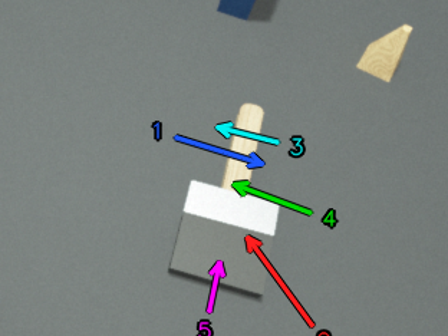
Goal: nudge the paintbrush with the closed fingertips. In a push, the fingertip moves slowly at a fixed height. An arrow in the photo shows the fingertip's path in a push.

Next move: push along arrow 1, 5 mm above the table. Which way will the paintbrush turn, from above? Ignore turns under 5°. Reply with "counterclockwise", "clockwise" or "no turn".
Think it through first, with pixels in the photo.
The push goes from (176, 137) to (261, 163).
In the photo, it goes mostly right.
The center of mass is at (229, 209).
The push's line passes above the center of mass.
Pushing right, above the center of mass, turns it clockwise.
Answer: clockwise
